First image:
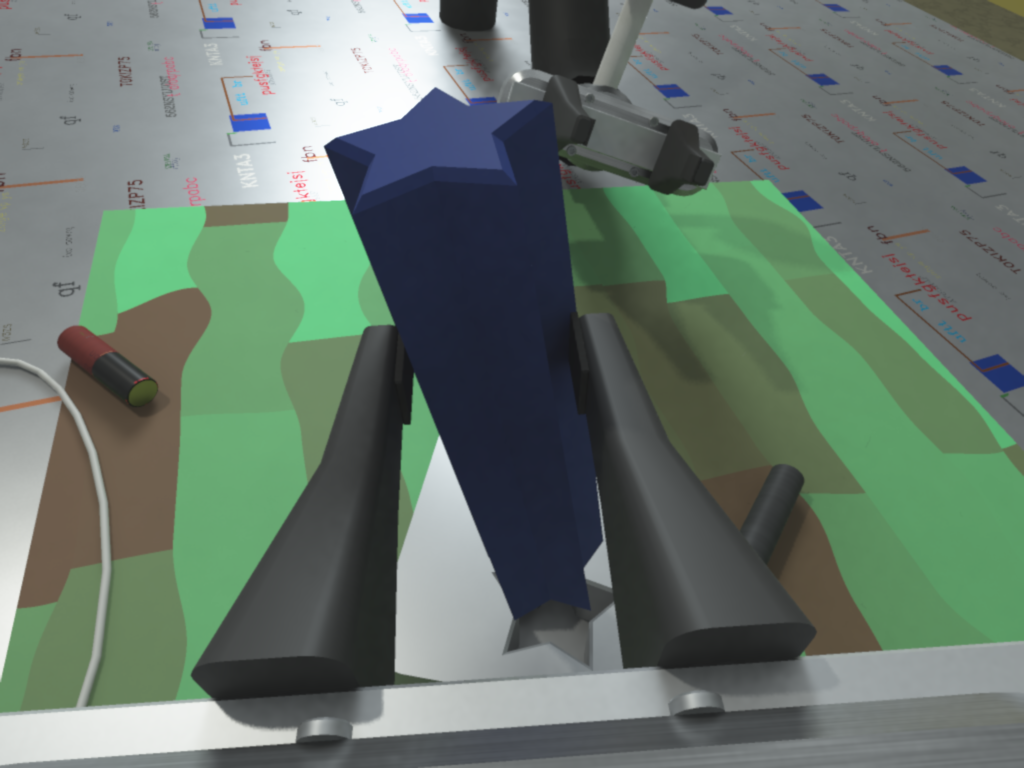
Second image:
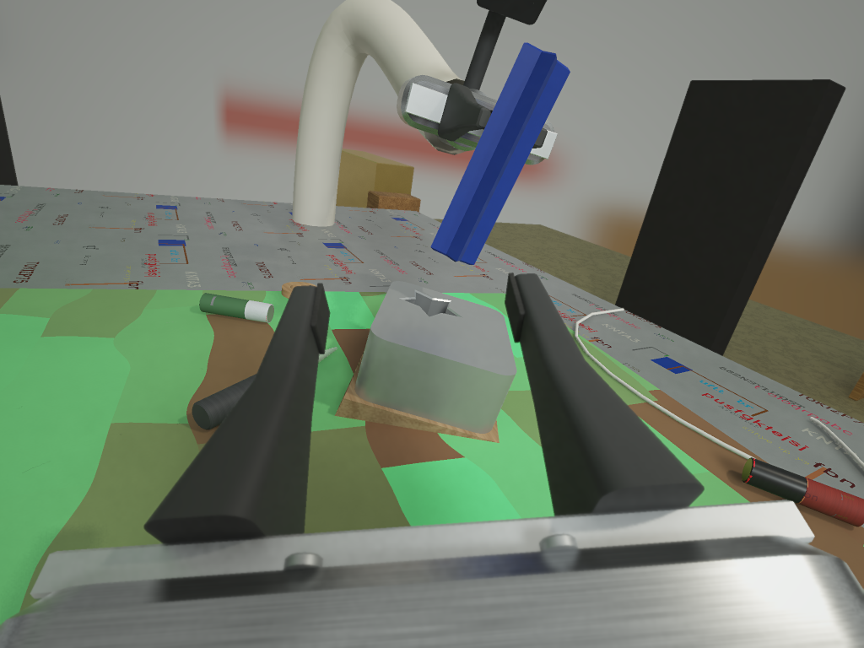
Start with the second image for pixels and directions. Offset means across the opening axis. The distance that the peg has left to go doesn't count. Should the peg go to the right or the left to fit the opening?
It should go to the left.

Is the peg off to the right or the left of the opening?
It's off to the right.

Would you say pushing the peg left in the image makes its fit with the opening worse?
No

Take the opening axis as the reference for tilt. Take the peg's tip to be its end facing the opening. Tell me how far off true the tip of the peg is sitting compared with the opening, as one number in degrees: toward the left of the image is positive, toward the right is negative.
7°

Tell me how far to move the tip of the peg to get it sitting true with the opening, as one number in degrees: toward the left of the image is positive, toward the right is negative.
-7°

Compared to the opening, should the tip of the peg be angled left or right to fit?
Right.

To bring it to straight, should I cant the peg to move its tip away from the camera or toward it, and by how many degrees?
Tip away from the camera, 4°

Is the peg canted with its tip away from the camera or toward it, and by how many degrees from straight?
Tip toward the camera, 4°

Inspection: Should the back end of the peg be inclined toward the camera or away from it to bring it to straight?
The back end should be inclined 4° toward the camera.

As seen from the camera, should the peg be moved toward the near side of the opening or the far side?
near

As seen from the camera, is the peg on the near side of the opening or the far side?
far
